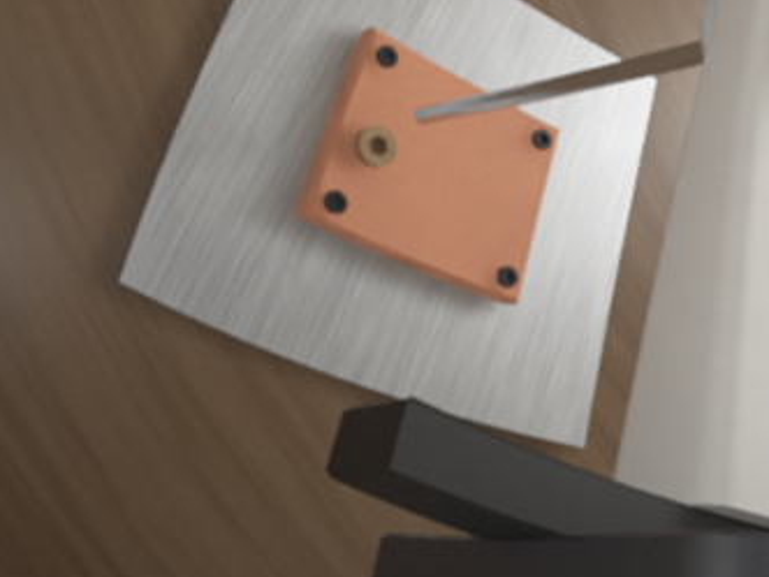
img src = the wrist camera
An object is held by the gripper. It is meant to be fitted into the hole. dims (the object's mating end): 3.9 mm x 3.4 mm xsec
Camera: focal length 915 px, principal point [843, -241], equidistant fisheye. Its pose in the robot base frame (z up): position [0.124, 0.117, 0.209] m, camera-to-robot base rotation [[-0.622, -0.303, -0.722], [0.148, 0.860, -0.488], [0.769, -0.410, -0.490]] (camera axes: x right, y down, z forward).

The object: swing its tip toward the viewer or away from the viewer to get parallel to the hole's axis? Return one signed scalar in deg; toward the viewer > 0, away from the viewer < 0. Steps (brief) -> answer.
If it were straight, the object would be seen about 27° from end-on
It's seen about 35° from end-on
Its rear end leans 35 - 27 = 8° away from the viewer, so its tip points toward the viewer
=> -8
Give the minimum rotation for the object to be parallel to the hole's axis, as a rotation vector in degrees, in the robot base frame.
[0, 8, 0]
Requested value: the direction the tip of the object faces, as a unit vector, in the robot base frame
[0.14, 0.00, -0.99]
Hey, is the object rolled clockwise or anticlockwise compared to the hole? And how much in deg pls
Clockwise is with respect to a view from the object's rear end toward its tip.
Unclear from this view: probably between 29 degrees clockwise and 6 degrees anticlockwise. I'd look again from closer, or from another side.
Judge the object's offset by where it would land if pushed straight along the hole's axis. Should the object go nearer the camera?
Yes
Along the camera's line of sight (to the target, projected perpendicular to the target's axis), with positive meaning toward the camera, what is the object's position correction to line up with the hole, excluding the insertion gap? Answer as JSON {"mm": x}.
{"mm": 6.9}
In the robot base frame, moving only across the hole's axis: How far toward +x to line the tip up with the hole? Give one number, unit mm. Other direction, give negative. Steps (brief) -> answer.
Move toward the bottom of the picture ≈ 4.0 mm, along [-0.31, 0.95, 0.00]
Move away from the viewer ≈ -6.9 mm, along [-0.95, -0.31, 0.00]
x: 4.0 × -0.31 + -6.9 × -0.95 = 5.3 mm
=> 5.3
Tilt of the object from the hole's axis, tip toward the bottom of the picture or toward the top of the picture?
up
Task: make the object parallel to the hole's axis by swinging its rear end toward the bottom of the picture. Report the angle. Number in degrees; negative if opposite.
-2
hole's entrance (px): [378, 145]
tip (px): [419, 116]
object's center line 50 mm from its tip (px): [576, 82]
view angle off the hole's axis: 24 degrees
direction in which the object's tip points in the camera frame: [-0.85, 0.37, 0.38]
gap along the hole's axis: 10.8 mm
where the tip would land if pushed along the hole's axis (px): [399, 121]
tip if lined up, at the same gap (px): [398, 141]
